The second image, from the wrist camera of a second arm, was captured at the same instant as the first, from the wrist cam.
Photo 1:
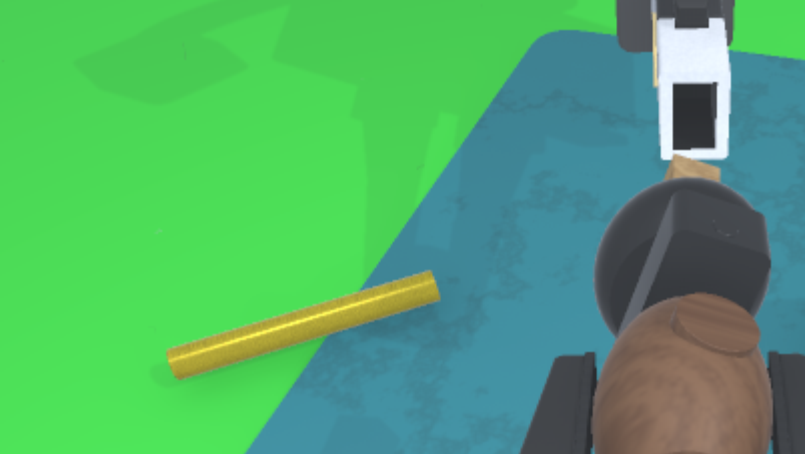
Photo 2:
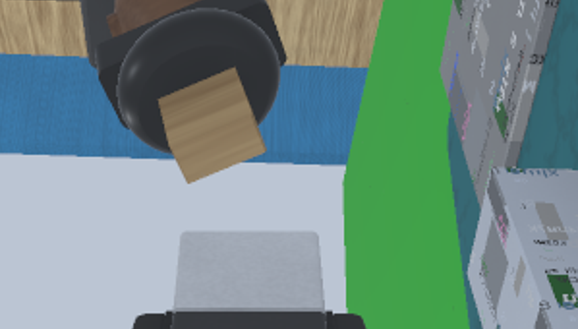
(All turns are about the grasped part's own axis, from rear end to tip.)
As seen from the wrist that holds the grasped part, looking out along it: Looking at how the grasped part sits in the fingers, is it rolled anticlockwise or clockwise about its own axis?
Clockwise
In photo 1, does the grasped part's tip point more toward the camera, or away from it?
Away
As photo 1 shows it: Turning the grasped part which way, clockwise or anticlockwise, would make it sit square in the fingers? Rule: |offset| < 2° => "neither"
Anticlockwise
